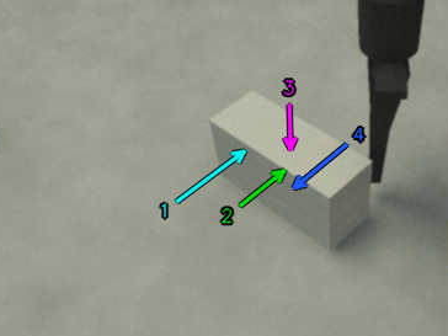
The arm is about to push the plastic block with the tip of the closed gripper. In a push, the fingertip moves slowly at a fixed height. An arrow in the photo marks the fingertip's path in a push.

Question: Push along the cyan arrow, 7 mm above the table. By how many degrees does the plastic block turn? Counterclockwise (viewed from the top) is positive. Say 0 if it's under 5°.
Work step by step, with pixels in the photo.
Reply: The push goes from (177, 200) to (243, 151).
In the photo, it goes mostly right.
The center of mass is at (289, 168). Projected to the push's height, it's at (291, 187).
The push's line passes above the center of mass.
Pushing right, above the center of mass, turns it clockwise.
Answer: -23
